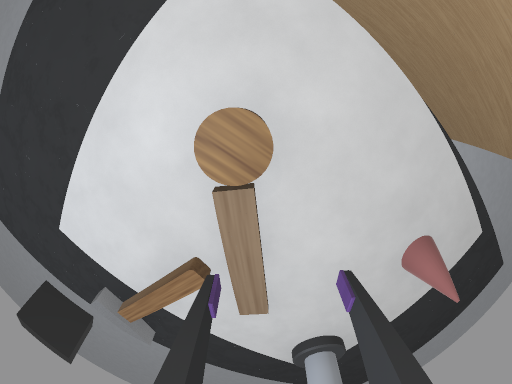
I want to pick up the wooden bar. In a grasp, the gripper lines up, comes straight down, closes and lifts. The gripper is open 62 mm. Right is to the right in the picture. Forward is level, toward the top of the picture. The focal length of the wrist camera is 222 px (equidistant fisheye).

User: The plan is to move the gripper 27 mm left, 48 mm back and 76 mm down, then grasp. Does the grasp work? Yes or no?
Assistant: No
